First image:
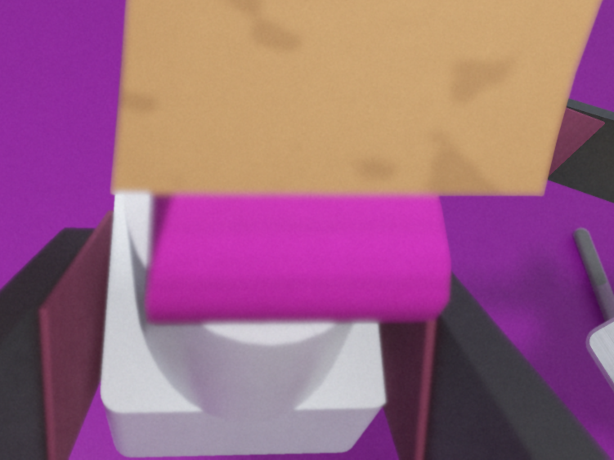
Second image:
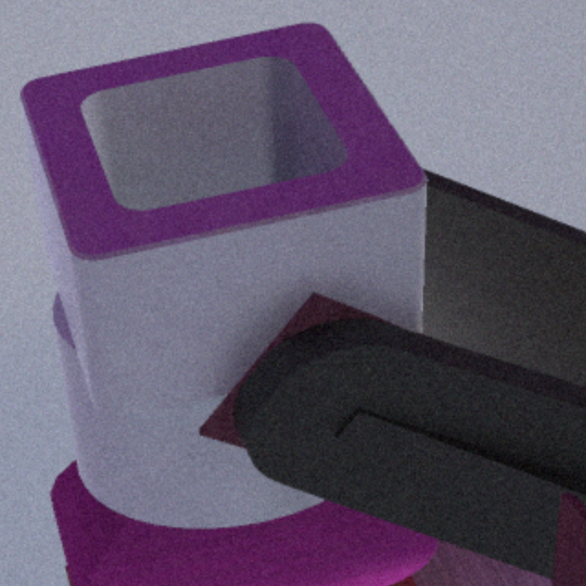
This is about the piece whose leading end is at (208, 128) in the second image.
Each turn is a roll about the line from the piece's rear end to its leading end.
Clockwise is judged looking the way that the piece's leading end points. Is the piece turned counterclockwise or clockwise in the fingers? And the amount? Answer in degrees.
4 degrees counterclockwise
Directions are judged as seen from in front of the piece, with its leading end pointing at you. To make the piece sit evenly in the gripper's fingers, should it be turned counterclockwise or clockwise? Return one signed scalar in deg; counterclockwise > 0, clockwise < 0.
+4
